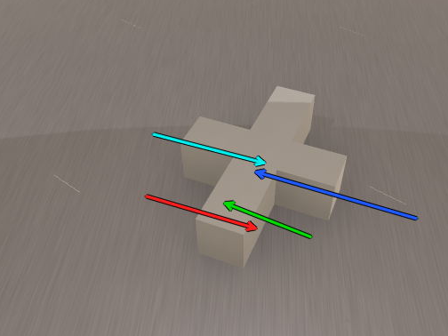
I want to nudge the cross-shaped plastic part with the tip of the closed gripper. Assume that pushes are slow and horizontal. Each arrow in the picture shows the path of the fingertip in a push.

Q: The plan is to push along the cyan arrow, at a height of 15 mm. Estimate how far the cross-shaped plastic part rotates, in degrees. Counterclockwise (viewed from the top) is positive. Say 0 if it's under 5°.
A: 0

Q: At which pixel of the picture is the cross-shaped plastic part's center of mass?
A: (262, 166)

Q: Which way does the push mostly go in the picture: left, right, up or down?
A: right

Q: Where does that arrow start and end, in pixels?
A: From (153, 134) to (263, 162)
